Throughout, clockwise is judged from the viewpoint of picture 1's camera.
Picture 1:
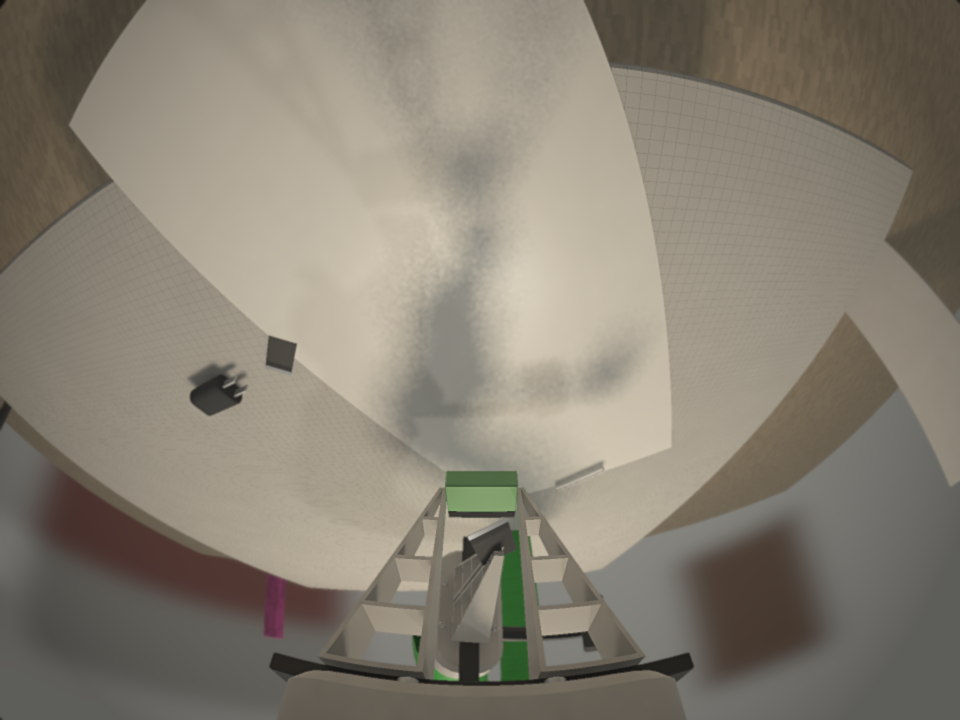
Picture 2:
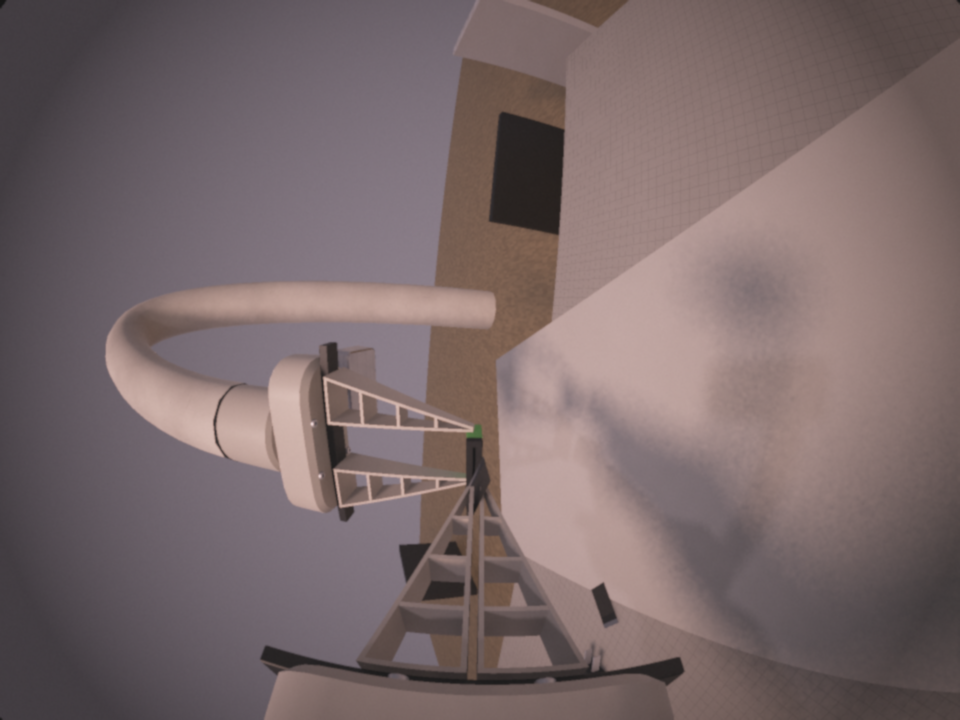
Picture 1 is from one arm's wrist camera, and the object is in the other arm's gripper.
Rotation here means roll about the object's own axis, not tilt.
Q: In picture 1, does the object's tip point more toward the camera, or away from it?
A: Toward
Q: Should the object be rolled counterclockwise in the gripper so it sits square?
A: No
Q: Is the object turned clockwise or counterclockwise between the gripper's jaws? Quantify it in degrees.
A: Counterclockwise, 23.4 deg
